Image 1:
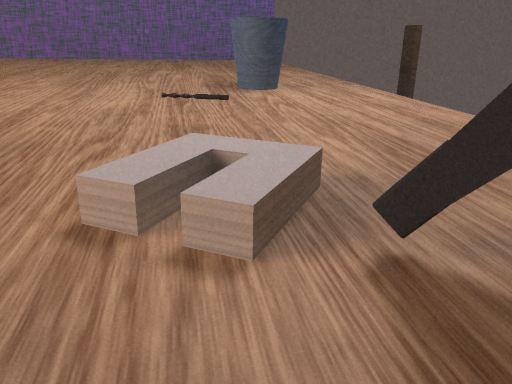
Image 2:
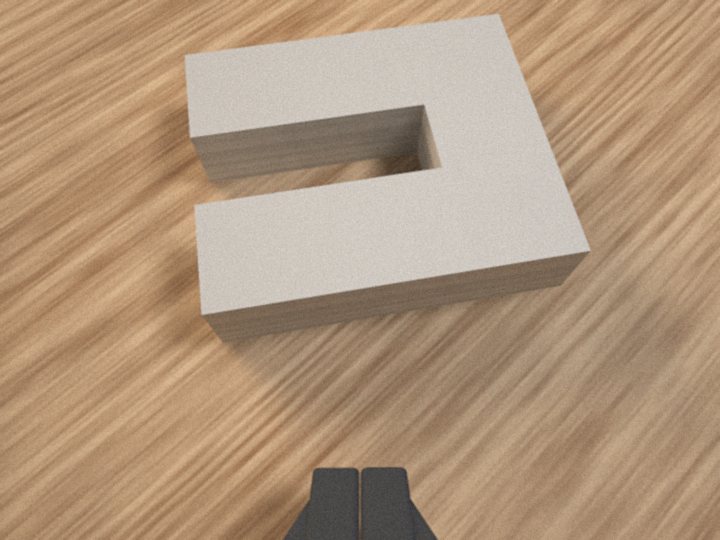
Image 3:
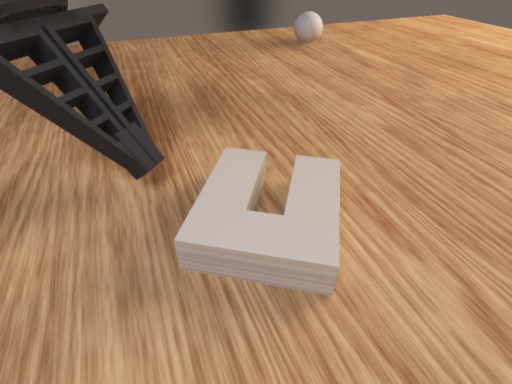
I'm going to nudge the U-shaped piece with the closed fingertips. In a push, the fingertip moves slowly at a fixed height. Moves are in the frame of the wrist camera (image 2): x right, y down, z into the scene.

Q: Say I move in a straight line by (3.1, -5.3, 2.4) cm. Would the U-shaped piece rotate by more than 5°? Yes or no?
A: Yes

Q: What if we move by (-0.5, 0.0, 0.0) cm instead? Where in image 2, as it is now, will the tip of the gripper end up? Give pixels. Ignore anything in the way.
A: (332, 499)

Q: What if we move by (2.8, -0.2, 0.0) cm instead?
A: (506, 490)
